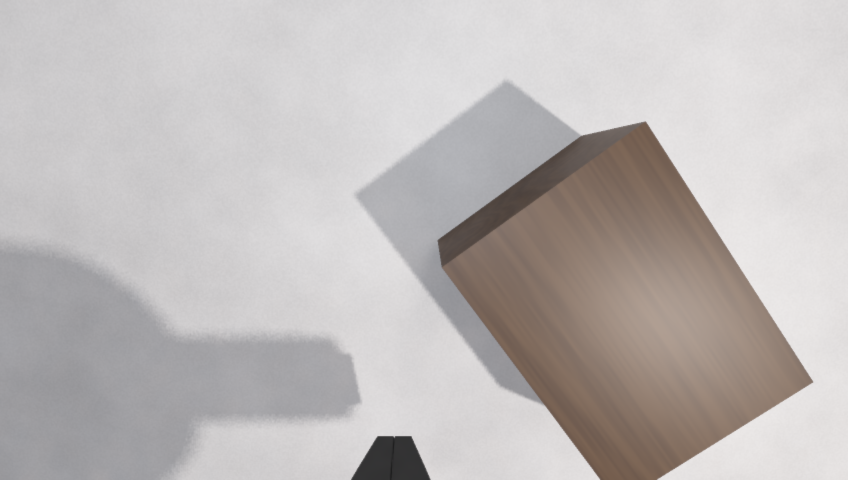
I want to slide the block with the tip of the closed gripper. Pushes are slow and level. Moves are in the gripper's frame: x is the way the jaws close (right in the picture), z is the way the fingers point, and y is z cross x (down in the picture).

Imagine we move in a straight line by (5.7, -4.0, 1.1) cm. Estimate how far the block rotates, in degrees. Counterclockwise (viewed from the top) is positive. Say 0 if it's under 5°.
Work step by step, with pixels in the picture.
The push goes from (395, 454) to (595, 319).
In the picture, it goes mostly right.
The center of mass is at (597, 300). Projected to the push's height, it's at (610, 310).
The push's line passes through the center of mass.
Pushing right, through the center of mass, slides it with almost no turn.
Answer: 0
